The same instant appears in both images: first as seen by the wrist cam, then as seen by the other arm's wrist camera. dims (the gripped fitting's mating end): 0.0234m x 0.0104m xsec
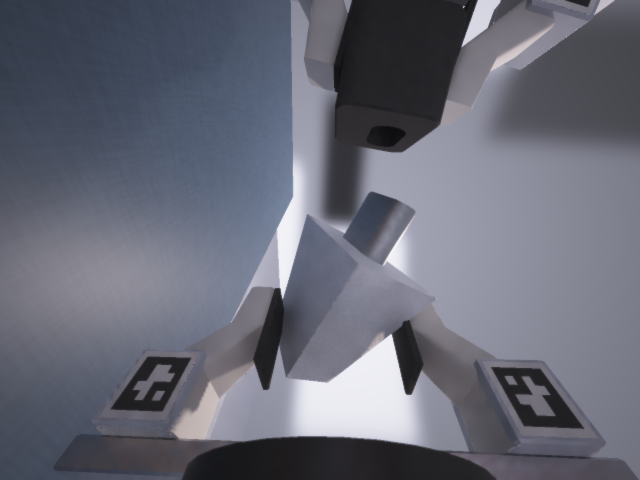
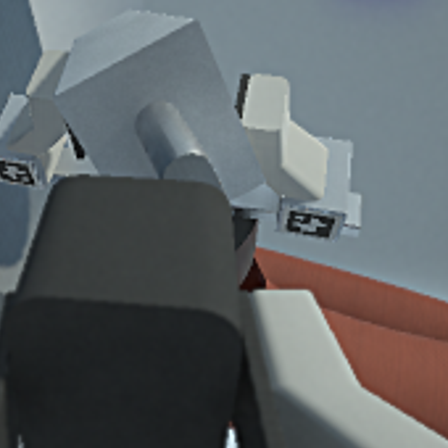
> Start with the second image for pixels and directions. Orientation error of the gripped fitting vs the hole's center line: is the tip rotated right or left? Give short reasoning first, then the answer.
Tip at (199, 197)
50 mm back along its center line: (136, 88)
If it were straight, that would be at (197, 84)
The difference has a component of 60.8 px left
At about 3.75 px/mm, that's 60.8 / 3.75 = 16.2 mm
Its tail end leans asin(16.2 / 50) = 19° that way, so its tip points right
Answer: Right
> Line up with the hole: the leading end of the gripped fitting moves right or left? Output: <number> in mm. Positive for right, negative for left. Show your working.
Tip at (199, 197), hole at (155, 268)
Gap along the axis ≈ 20.8 mm
Pushed straight in, it lands at (200, 271)
Its miss has a component of 44.9 px right
Scale that way ≈ 5.98 px/mm
Offset = 44.9 / 5.98 = 7.5 mm
Answer: -7.5
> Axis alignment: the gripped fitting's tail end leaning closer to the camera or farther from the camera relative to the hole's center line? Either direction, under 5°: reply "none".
none
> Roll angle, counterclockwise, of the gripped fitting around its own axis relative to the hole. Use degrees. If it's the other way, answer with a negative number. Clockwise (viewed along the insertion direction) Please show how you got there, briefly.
Across its tip, its midline runs from (177, 208) to (221, 185)
Matched to the hole, that would run from (175, 200) to (222, 193)
So it's rolled about 26° clockwise
Answer: -26
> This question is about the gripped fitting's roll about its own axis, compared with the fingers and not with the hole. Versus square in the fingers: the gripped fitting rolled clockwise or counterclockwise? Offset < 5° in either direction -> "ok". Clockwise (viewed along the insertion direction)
Clockwise
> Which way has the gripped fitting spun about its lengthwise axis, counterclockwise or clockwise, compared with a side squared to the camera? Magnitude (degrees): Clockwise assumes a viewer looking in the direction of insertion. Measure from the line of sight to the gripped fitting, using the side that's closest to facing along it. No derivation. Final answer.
Counterclockwise, 2°
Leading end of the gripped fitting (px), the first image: (391, 200)
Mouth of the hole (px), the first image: (383, 137)
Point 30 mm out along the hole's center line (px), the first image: (365, 221)
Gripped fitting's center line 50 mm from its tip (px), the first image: (323, 313)
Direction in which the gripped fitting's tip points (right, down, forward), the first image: [0.50, -0.86, -0.13]
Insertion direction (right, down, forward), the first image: [0.19, -0.97, -0.14]
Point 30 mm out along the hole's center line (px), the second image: (163, 168)
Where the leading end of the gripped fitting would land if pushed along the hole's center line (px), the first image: (405, 141)
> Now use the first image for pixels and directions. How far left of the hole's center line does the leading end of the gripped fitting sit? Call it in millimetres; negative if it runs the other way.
-7.4
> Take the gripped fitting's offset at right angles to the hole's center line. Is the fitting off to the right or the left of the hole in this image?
The right
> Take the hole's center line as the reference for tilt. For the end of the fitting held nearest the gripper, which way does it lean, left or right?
left
